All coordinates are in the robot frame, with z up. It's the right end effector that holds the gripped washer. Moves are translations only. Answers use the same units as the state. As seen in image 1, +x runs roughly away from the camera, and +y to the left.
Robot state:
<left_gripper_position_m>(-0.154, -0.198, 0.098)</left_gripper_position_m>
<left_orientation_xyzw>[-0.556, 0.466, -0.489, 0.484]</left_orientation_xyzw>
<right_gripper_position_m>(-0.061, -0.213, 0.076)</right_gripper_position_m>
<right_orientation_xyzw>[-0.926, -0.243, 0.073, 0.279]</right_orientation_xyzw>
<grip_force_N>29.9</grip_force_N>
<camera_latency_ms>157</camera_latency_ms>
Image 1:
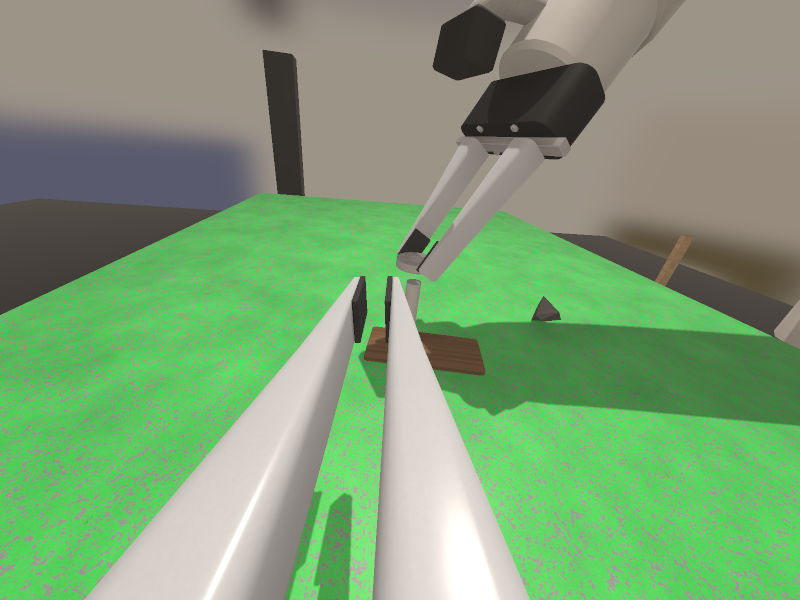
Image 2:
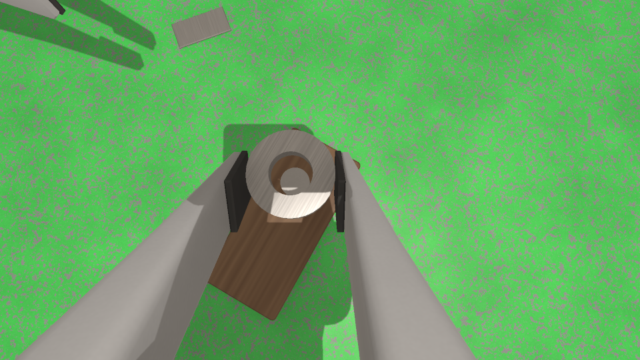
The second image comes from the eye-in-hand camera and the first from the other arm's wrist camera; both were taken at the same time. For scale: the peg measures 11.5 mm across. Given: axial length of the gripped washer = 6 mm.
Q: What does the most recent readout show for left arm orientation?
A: [-0.556, 0.466, -0.489, 0.484]

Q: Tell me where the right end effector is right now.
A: (-0.061, -0.213, 0.076)

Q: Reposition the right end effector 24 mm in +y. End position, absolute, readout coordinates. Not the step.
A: (-0.061, -0.189, 0.076)
